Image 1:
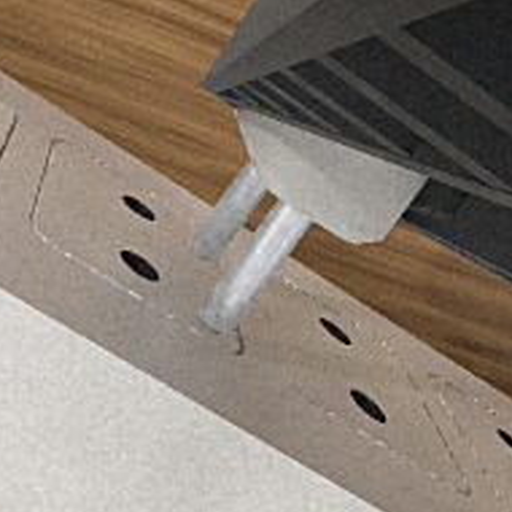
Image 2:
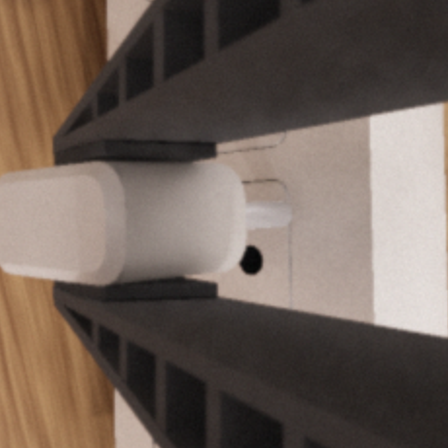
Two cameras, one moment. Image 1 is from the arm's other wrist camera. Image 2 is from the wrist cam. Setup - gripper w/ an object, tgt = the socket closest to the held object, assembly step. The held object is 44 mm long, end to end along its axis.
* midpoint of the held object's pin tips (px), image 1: [206, 286]
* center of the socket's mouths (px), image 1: [139, 234]
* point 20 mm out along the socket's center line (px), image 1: [229, 110]
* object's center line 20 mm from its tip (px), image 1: [301, 154]
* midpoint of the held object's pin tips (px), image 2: [238, 214]
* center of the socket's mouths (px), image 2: [211, 258]
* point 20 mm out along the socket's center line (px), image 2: [133, 263]
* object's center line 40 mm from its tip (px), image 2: [60, 222]
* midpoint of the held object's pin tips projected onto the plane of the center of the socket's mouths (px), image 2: [245, 214]
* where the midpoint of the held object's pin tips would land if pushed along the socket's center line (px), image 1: [197, 298]
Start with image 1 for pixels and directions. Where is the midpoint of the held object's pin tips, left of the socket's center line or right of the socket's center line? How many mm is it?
right, 10.6 mm
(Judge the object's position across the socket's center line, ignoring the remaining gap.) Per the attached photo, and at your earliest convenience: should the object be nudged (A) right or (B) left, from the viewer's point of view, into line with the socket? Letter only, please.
B
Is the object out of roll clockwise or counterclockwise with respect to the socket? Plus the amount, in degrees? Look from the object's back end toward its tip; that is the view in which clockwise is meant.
clockwise, 1°
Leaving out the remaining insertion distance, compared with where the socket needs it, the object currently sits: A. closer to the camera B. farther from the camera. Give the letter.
A
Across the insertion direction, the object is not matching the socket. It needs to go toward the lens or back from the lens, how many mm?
Back from the lens, 5.9 mm.
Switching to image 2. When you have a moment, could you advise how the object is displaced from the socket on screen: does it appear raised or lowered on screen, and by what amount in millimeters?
Raised, 8.2 mm
